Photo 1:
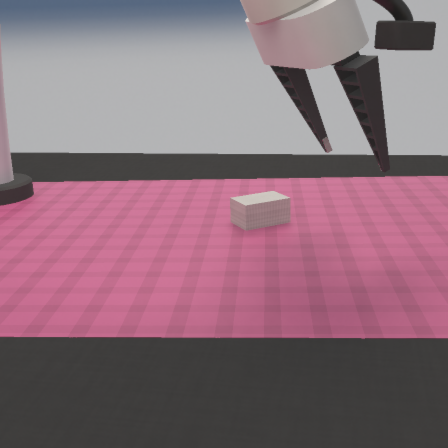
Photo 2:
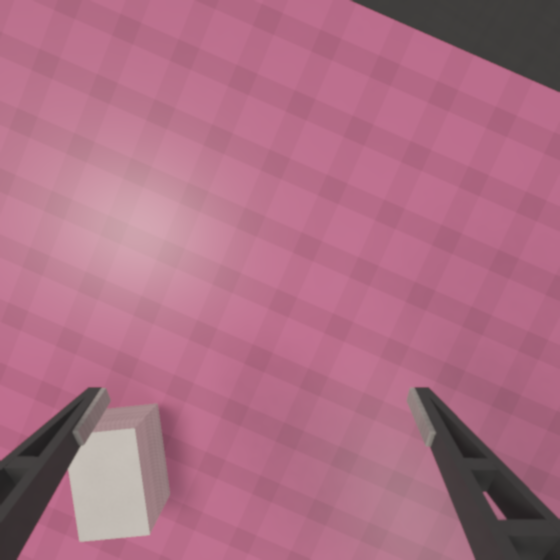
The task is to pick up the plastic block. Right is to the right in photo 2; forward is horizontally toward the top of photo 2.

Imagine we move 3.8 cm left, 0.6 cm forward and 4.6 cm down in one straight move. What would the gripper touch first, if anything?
Nothing
